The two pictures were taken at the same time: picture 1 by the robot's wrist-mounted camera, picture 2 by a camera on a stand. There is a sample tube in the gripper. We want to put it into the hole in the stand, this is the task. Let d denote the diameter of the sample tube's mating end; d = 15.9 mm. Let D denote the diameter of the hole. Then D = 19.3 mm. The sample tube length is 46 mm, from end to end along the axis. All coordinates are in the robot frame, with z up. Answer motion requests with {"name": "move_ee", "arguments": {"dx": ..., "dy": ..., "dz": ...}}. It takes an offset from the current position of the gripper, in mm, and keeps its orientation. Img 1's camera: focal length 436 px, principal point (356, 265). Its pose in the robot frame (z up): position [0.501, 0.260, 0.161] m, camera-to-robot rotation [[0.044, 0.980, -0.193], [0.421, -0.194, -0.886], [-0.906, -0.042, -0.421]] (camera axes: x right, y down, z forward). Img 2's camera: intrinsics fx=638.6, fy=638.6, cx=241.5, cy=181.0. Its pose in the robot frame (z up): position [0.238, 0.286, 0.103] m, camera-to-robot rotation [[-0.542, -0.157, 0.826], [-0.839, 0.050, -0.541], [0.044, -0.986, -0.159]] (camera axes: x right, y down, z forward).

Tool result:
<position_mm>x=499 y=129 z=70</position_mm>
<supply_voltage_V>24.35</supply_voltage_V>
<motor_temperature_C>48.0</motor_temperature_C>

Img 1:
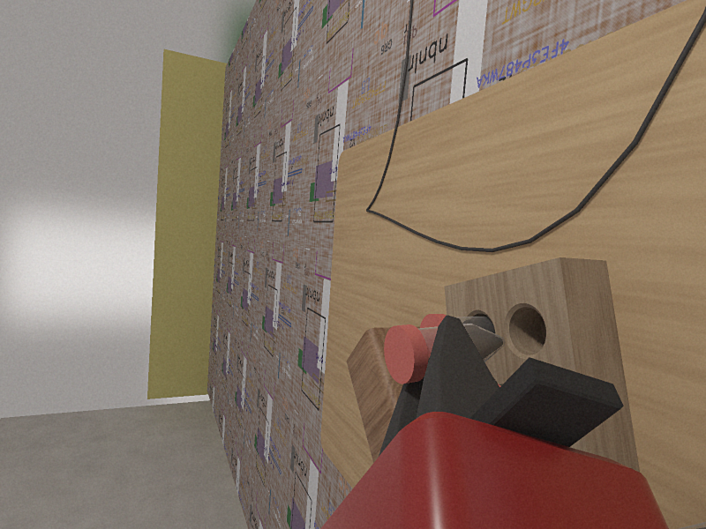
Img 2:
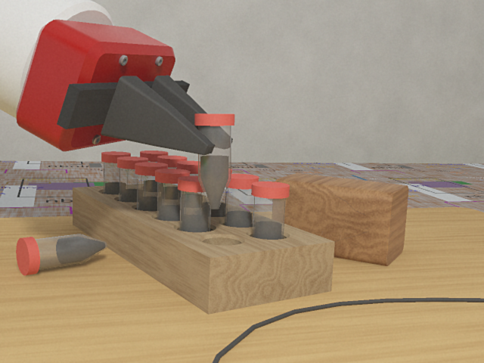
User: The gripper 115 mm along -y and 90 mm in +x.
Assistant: {"name": "move_ee", "arguments": {"dx": 90, "dy": -115, "dz": 0}}
